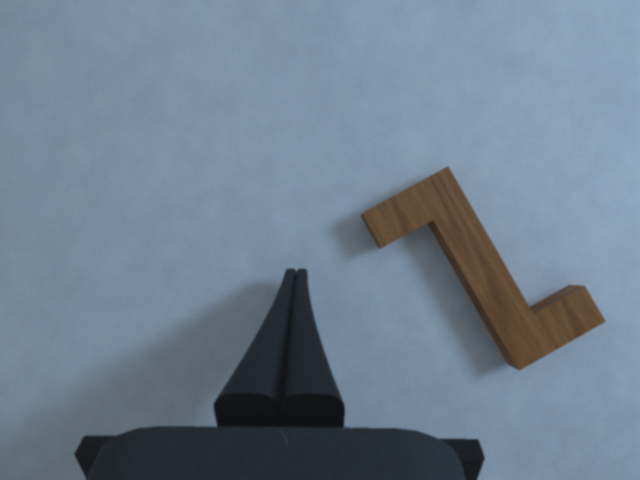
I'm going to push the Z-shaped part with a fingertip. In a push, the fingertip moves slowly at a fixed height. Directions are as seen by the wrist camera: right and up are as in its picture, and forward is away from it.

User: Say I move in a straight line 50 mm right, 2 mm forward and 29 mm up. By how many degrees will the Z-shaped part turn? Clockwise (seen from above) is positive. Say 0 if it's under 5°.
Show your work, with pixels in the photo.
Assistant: The push goes from [296, 281] to [413, 214].
In the photo, it goes mostly right.
The center of mass is at [478, 266].
The push's line passes above the center of mass.
Pushing right, above the center of mass, turns it clockwise.
Answer: 18

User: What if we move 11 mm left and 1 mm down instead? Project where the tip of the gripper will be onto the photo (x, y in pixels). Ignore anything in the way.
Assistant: [271, 284]
